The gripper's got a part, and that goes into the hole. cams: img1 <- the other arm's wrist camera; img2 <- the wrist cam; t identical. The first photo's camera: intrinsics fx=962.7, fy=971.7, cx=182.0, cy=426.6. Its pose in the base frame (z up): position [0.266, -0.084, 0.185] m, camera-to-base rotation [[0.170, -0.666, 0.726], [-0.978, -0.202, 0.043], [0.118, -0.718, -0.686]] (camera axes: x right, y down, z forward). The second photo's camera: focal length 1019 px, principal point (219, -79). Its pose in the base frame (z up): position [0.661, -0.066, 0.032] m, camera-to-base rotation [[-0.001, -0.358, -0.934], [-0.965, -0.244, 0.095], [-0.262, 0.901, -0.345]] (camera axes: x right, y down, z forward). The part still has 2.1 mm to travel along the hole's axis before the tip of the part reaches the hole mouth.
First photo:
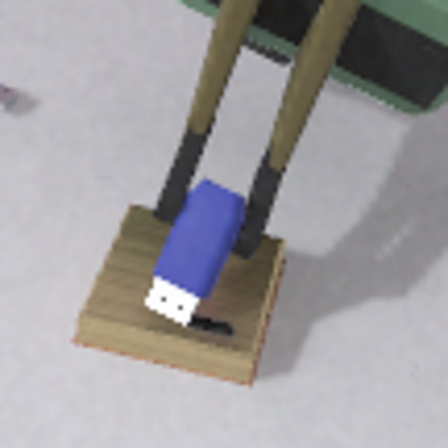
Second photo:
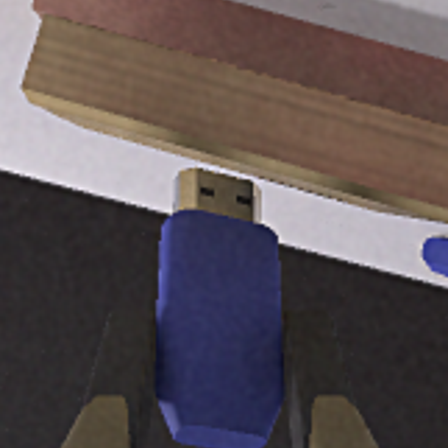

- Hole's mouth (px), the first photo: (209, 325)
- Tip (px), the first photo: (167, 315)
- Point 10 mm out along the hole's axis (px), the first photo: (213, 299)
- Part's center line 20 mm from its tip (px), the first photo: (195, 252)
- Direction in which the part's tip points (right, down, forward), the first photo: [-0.41, 0.88, 0.26]
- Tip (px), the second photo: (219, 180)
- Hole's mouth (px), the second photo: (299, 189)
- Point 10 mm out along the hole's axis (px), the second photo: (284, 253)
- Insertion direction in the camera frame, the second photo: [0.27, -0.93, 0.24]
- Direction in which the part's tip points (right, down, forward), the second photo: [0.00, -0.66, 0.75]
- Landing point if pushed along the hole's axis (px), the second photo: (223, 167)
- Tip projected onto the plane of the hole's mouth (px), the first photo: (167, 320)
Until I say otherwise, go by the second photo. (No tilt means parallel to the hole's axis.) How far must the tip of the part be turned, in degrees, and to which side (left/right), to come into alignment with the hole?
14 degrees, right
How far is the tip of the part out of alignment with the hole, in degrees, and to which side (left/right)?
14 degrees, left
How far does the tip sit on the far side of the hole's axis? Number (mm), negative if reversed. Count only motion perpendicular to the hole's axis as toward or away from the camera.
+1.6
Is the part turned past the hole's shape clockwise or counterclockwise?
clockwise
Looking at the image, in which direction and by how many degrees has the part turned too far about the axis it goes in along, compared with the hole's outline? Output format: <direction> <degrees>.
clockwise 16
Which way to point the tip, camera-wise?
Toward the camera.
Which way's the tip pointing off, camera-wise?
Away from the camera.
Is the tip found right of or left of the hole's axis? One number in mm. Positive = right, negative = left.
-12.6
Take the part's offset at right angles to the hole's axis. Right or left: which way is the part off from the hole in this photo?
It's off to the left.
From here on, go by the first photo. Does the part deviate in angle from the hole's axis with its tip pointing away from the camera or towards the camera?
Towards
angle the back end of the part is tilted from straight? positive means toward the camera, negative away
-34°
